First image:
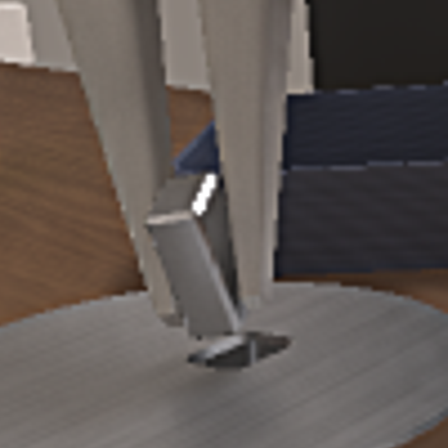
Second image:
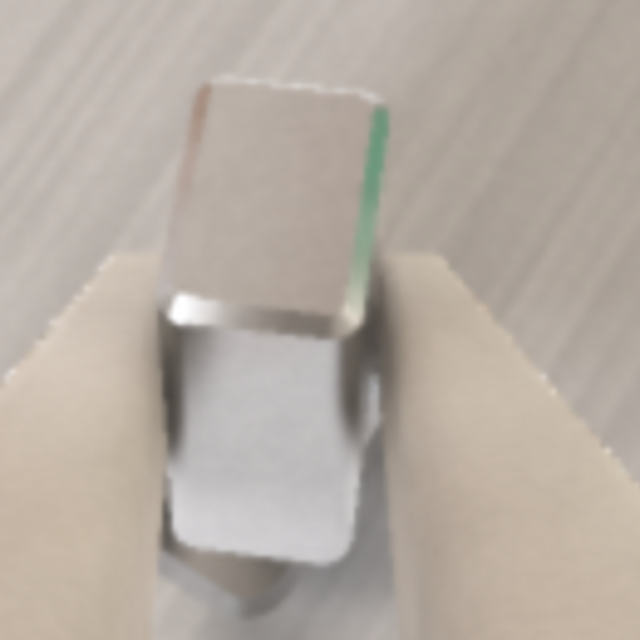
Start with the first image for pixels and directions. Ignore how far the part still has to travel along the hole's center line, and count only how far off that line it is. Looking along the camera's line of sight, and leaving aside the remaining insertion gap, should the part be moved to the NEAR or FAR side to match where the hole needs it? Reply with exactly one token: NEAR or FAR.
NEAR

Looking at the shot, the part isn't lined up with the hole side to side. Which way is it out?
Left

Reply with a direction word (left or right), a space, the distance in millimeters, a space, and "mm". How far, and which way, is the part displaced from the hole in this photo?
left 2 mm

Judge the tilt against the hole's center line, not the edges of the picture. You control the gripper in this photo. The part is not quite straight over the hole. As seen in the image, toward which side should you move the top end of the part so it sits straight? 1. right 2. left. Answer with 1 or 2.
1

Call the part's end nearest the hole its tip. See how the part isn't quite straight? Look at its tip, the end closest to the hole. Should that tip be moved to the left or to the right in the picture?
Left

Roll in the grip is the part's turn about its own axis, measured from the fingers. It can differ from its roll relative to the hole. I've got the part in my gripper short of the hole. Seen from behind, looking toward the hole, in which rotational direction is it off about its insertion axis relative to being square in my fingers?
Clockwise

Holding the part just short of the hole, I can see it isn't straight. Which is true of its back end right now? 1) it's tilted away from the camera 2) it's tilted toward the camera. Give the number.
2

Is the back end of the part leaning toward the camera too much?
Yes

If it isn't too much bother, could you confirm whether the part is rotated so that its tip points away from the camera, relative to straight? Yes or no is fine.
Yes

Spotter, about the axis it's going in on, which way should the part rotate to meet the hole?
Clockwise

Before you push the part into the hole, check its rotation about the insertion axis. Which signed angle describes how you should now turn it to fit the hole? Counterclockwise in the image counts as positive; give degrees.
-27°
